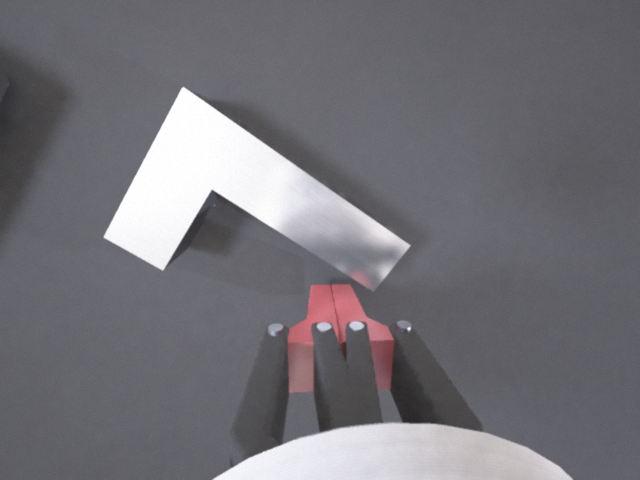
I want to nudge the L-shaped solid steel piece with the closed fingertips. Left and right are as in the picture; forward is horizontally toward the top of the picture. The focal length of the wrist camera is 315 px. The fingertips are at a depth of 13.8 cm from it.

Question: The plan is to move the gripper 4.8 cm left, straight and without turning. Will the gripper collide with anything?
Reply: No
